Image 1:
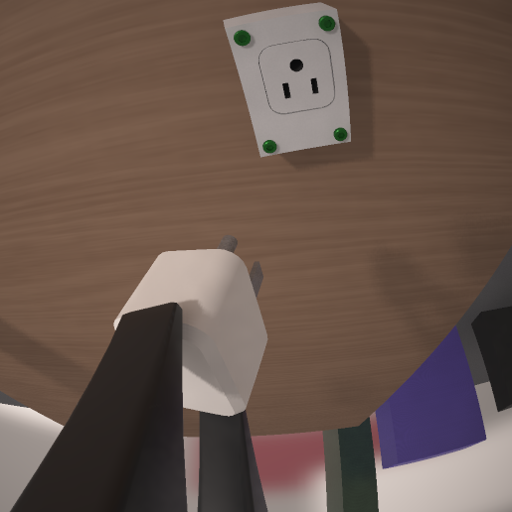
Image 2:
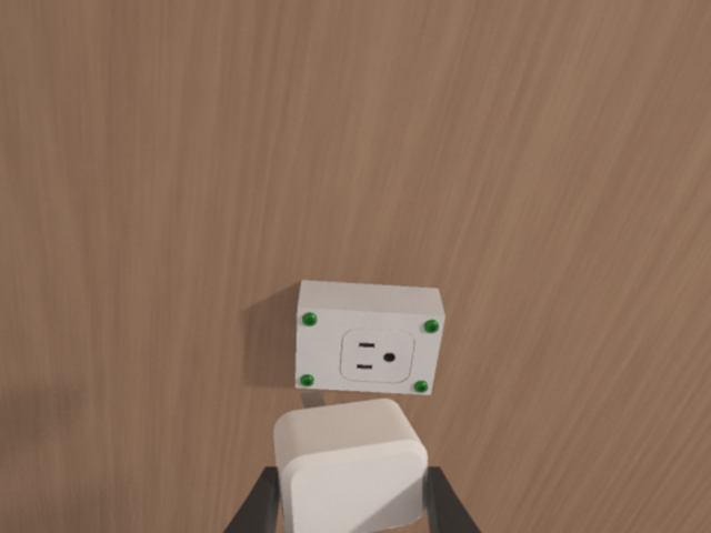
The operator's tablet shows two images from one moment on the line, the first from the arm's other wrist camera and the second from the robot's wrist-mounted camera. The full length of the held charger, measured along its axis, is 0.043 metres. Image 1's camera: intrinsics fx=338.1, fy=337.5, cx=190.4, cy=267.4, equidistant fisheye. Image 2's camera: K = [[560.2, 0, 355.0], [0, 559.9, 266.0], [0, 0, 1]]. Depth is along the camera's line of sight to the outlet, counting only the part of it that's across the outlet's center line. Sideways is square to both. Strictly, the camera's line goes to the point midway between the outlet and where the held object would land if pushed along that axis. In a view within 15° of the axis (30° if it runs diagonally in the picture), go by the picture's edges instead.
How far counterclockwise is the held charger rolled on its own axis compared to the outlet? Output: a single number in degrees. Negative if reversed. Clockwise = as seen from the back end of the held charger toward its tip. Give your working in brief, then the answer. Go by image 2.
Across its tip, its midline runs from [301, 413] to [353, 406]
Matched to the outlet, that would run from [301, 411] to [353, 408]
So it's rolled about 4° counterclockwise
=> 4
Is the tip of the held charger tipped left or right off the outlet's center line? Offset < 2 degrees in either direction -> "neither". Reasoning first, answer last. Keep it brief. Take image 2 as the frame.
Tip at [327, 409]
30 mm back along its center line: [347, 464]
If it were straight, that would be at [323, 490]
The difference has a component of 24.7 px right
At about 3.8 px/mm, that's 24.7 / 3.8 = 6.5 mm
Its back end leans asin(6.5 / 30) = 13° that way, so its tip points left
=> Left
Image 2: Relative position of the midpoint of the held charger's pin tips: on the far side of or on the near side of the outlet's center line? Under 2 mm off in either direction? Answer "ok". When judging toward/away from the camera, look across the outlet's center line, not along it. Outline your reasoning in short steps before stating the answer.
Image 2: tip at [327, 409], outlet at [376, 356]
Image 1: tip at [235, 256], outlet at [298, 77]
Let g be the gap along the axis, d the offset away from image 2's camera, and s the offset to the right in image 2
s ≈ -18.5 mm
In image 2 it looks 15.5 mm out along the axis: 0.62 g + 0.78 d + 0.04 s = 15.5
In image 1 it looks -42.5 mm across the axis (right is positive): 0.95 d + 0.31 s = -42.5
Solving: g = 74.9 mm, d = -38.7 mm
=> Near side
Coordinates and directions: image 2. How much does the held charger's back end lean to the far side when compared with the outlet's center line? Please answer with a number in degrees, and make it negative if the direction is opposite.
-15
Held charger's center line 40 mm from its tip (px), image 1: [185, 366]
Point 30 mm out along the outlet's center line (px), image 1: [316, 104]
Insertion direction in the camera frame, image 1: [0.05, -0.77, 0.63]
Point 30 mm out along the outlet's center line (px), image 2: [379, 402]
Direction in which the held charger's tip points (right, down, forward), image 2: [-0.22, -0.24, 0.95]
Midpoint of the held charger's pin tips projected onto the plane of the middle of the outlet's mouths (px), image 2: [334, 285]
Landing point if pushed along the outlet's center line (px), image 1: [228, 136]
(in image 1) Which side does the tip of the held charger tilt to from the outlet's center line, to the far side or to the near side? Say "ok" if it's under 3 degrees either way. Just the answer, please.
Far side
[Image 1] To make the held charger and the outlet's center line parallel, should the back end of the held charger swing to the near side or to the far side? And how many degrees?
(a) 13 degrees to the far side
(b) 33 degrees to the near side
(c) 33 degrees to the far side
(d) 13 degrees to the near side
a
